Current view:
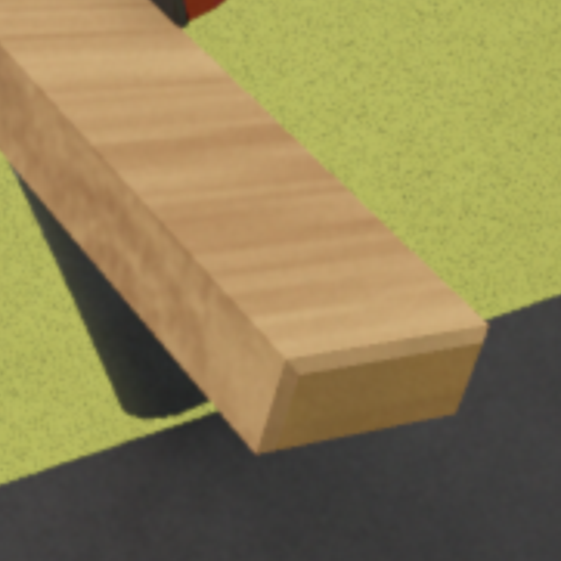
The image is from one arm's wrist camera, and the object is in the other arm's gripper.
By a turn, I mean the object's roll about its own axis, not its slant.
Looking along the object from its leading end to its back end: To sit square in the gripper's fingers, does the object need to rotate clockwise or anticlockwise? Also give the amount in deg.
26 degrees anticlockwise
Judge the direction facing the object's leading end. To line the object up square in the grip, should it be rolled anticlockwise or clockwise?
Anticlockwise
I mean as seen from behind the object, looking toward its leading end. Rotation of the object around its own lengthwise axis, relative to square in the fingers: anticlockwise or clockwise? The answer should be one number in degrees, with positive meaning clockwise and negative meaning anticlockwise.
-26
